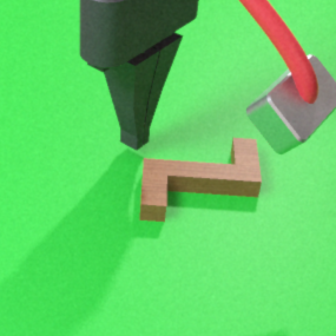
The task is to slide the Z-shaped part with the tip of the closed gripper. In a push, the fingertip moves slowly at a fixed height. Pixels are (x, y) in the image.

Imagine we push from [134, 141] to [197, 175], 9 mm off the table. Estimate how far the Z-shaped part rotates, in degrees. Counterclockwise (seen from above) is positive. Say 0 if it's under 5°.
22
